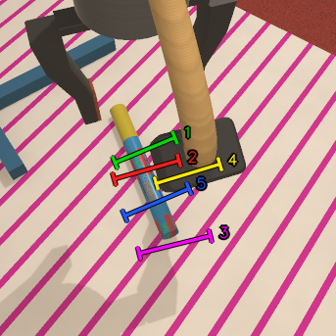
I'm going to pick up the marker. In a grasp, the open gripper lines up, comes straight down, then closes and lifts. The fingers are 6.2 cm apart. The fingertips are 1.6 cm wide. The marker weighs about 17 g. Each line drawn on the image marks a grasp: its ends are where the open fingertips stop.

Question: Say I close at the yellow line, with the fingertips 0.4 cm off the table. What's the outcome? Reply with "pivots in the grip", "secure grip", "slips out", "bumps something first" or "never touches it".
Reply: bumps something first
